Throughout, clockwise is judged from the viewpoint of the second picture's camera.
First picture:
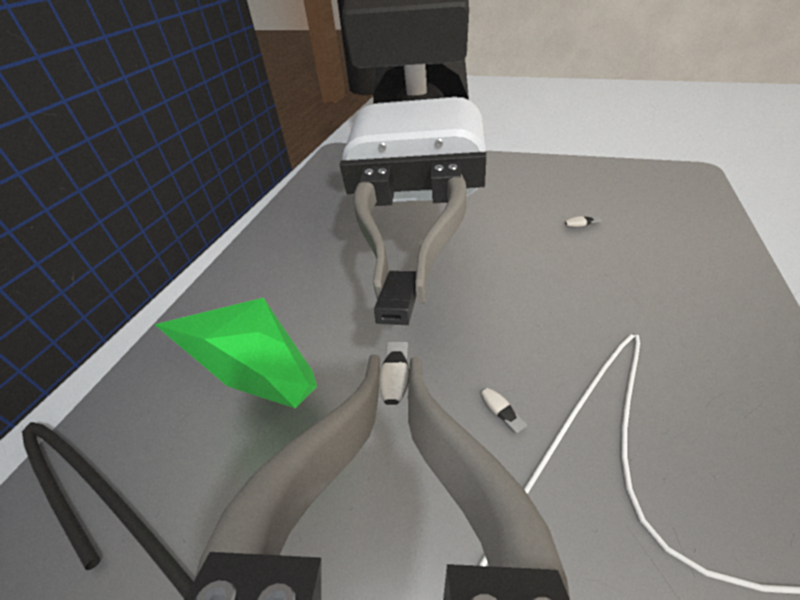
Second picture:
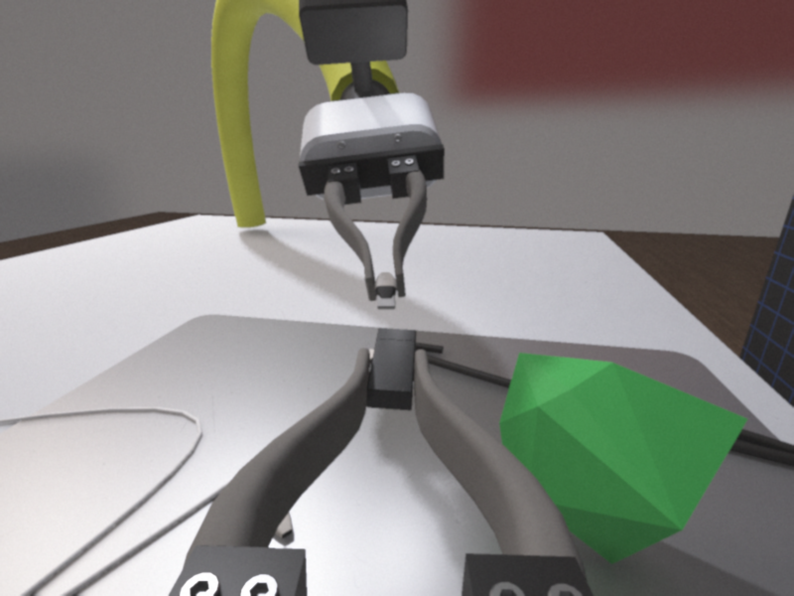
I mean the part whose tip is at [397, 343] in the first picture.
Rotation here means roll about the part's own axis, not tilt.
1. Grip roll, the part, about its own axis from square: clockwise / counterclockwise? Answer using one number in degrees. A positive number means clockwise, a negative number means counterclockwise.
7
